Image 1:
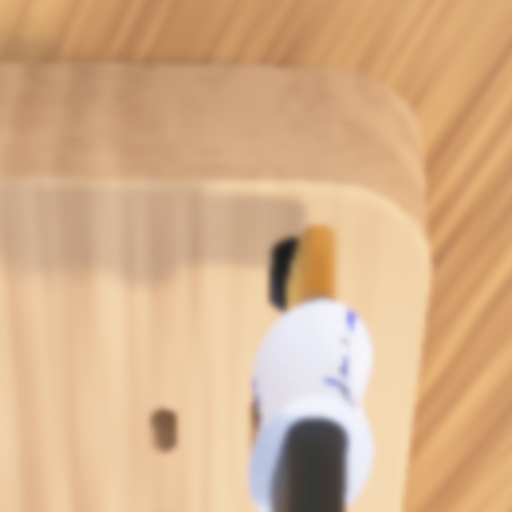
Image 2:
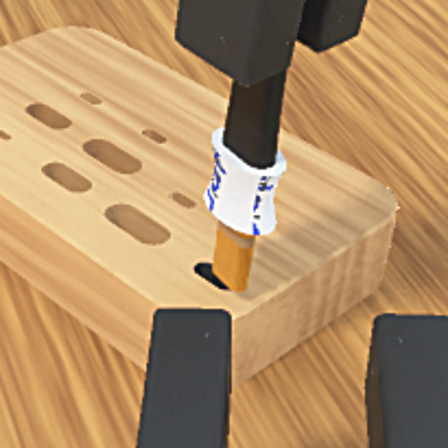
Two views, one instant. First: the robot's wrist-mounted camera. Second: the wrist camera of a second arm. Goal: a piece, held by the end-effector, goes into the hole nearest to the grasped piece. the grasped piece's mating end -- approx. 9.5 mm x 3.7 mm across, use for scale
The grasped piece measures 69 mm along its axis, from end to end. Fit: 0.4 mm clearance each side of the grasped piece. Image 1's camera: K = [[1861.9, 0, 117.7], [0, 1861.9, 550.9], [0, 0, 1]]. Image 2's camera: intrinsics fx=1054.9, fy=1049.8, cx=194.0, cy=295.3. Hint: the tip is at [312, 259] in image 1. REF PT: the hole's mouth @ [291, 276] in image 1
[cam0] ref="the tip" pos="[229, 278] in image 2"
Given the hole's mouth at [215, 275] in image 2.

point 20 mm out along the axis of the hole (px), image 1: [290, 408]
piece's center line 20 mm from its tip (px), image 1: [310, 389]
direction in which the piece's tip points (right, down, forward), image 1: [0.08, -0.73, 0.68]
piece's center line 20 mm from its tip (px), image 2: [241, 197]
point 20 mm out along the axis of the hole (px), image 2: [222, 195]
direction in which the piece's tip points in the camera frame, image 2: [-0.09, 0.75, 0.66]
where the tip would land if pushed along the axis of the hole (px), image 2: [228, 292]
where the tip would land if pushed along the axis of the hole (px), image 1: [312, 236]
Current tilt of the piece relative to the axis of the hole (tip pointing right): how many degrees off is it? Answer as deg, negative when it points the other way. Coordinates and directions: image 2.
-2
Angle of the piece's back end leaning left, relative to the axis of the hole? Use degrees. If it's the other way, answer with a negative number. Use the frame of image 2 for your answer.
-2
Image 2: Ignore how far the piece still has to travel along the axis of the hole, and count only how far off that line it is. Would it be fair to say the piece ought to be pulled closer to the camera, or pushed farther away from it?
pushed
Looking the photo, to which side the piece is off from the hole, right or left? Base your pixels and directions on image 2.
Right
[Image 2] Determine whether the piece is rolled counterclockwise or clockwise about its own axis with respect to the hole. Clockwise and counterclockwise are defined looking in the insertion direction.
clockwise
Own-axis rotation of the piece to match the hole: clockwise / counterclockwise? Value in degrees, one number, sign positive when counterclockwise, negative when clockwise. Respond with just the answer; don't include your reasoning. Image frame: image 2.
10
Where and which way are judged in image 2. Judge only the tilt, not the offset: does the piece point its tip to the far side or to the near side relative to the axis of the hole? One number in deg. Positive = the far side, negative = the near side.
1
